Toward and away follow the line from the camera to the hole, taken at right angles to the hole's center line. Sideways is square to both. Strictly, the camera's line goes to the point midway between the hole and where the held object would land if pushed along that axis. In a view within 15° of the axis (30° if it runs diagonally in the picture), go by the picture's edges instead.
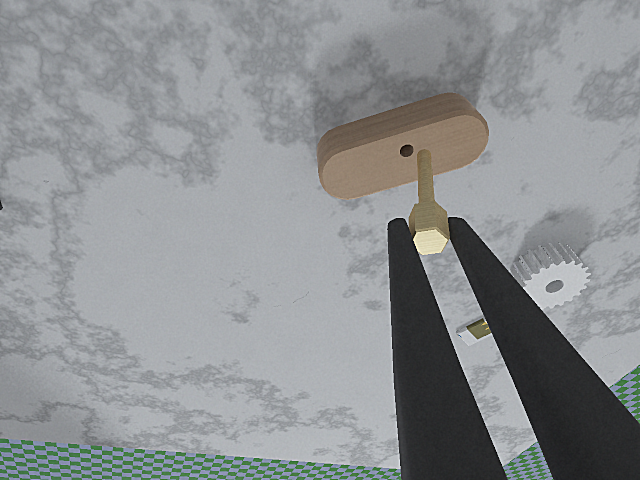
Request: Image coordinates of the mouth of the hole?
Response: (406, 150)
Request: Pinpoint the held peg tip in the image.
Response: (423, 155)
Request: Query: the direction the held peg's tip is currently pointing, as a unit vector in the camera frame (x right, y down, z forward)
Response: [0.14, -0.67, 0.73]
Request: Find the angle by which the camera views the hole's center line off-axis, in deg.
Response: 31 deg
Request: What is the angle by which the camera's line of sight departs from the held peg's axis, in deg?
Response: 31 deg
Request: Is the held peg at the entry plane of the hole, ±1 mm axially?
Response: no
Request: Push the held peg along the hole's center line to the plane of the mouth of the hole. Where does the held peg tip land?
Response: (418, 145)
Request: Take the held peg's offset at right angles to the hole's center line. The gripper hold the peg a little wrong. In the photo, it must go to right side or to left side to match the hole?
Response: Left side
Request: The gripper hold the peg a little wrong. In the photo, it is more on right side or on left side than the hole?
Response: Right side
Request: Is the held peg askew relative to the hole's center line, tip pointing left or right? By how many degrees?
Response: right, 12 deg
